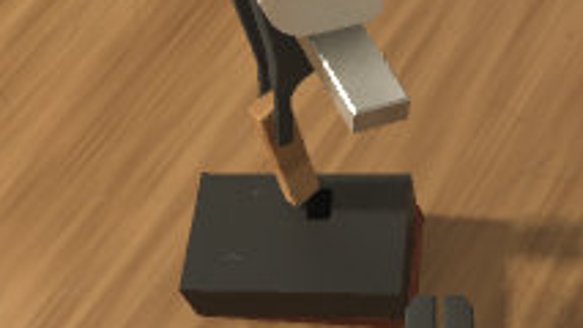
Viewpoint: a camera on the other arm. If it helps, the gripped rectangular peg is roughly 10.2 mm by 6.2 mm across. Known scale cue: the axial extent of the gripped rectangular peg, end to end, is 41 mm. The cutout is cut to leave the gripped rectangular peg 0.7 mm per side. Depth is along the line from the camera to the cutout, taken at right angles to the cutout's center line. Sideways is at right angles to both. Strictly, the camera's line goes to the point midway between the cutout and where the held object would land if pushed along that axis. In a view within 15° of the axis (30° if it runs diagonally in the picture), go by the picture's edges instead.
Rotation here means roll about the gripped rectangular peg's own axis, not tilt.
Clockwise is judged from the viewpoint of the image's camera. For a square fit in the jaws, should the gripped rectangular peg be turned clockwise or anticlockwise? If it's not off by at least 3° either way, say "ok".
clockwise
